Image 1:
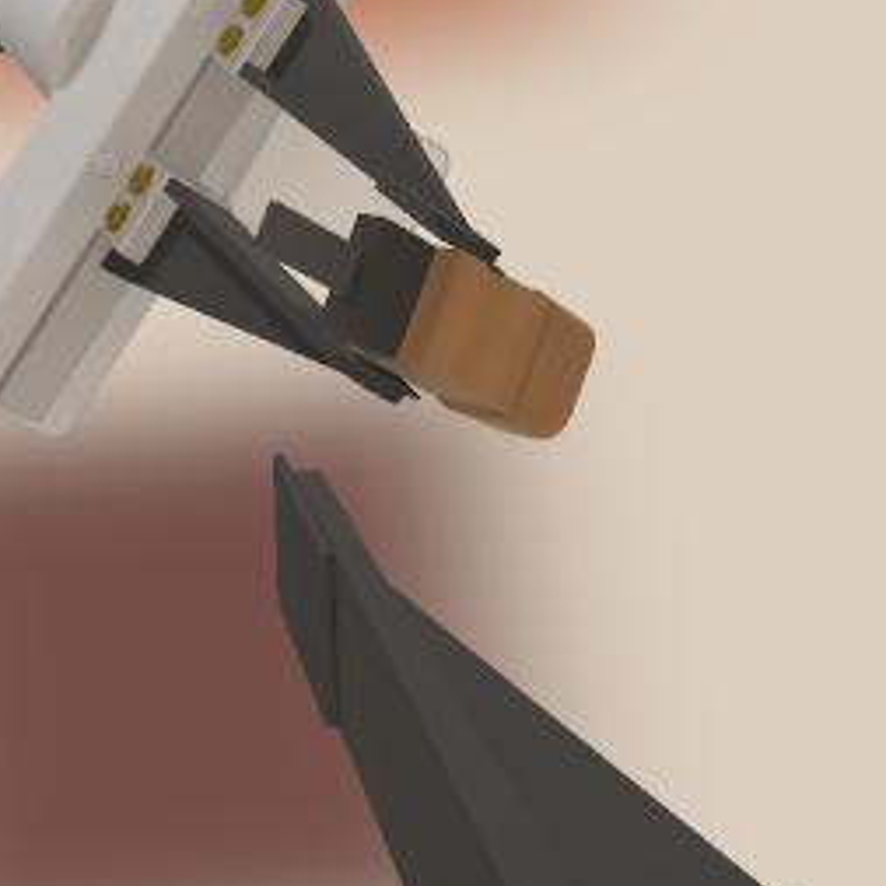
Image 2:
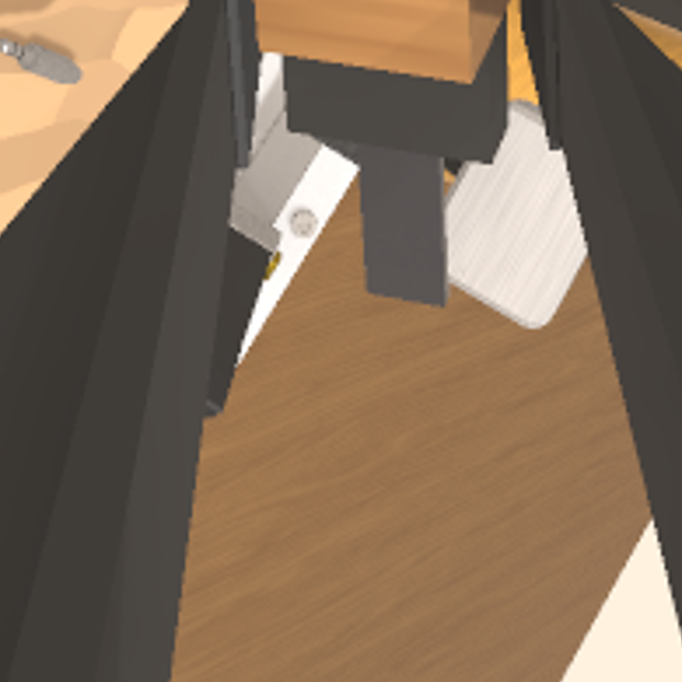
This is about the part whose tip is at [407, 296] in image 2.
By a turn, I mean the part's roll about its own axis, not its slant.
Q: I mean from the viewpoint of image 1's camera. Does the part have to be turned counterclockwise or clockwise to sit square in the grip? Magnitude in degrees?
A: clockwise, 19.8°
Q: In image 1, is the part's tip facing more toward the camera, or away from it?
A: toward
